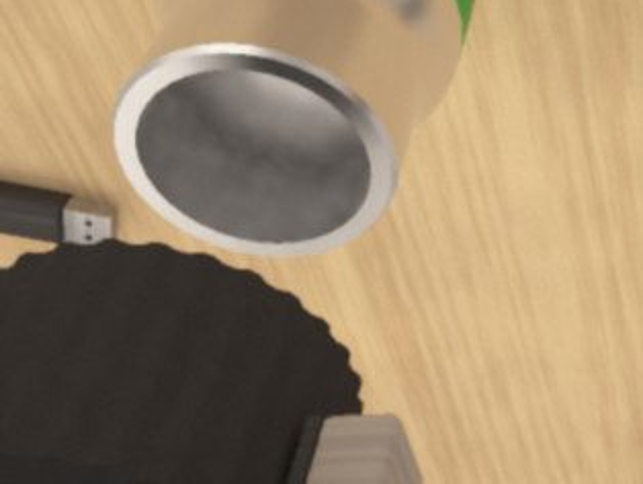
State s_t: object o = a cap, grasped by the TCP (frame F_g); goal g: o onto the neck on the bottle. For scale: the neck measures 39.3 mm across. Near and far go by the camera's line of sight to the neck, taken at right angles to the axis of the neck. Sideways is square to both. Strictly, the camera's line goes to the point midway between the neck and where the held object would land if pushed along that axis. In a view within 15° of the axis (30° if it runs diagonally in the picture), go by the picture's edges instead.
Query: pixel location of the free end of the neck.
[254, 161]

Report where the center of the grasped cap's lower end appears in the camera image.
[165, 378]

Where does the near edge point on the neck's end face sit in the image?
[296, 66]

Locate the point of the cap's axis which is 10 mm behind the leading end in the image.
[131, 456]

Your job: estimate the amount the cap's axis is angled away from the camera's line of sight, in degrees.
56°

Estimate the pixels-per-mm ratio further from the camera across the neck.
5.2

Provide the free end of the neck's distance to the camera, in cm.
16.9 cm

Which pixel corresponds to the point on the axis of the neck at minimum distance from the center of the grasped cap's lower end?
[161, 367]

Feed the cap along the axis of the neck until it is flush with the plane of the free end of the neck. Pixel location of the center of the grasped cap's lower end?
[257, 171]

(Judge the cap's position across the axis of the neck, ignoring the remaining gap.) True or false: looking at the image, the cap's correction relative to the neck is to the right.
False

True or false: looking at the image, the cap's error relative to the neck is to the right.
True

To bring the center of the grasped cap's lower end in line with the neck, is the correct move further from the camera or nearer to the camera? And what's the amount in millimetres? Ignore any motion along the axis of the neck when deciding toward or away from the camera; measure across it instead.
nearer, 1.7 mm
